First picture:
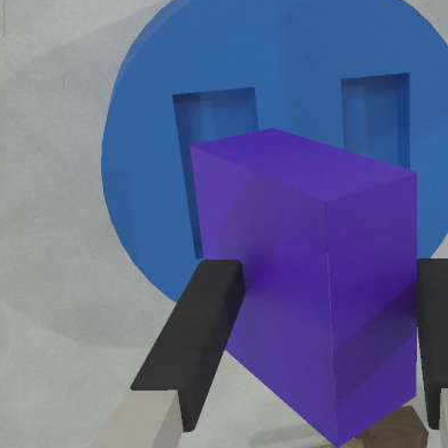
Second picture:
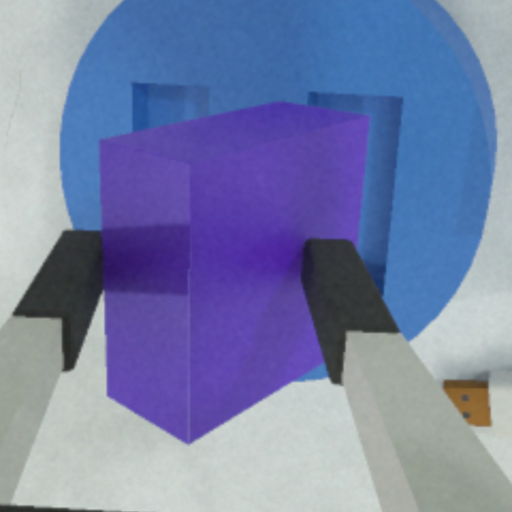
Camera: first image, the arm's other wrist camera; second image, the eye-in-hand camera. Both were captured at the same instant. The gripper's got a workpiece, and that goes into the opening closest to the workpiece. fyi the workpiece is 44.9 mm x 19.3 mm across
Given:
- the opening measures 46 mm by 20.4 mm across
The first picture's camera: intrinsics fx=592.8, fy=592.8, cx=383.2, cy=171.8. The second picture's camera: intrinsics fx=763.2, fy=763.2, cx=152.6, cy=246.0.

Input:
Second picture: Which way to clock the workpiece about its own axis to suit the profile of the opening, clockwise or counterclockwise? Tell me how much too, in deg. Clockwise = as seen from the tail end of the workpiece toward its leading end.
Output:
1.1° counterclockwise
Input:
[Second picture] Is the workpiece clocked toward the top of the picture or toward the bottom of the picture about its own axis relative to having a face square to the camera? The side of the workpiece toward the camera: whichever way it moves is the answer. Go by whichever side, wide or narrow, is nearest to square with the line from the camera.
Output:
down
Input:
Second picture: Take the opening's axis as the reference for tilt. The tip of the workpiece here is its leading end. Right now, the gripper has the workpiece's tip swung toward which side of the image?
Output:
Right
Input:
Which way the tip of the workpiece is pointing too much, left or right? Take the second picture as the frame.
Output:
It points too much to the right.
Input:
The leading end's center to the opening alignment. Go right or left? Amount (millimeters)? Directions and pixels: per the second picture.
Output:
0.2 mm left
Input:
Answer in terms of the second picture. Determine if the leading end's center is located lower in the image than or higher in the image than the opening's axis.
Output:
higher
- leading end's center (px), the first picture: (243, 234)
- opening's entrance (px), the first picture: (224, 175)
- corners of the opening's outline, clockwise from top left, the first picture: (172, 94), (254, 87), (269, 246), (195, 259)
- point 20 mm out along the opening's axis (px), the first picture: (234, 202)
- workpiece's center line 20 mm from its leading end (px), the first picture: (295, 264)
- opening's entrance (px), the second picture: (346, 196)
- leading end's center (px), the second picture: (314, 225)
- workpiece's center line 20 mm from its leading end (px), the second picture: (245, 253)
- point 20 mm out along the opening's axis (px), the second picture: (326, 221)
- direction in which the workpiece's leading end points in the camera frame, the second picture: [0.72, -0.26, 0.64]
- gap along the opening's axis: 32.5 mm
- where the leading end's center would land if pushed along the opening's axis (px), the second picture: (348, 184)
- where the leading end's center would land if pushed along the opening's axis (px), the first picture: (224, 185)
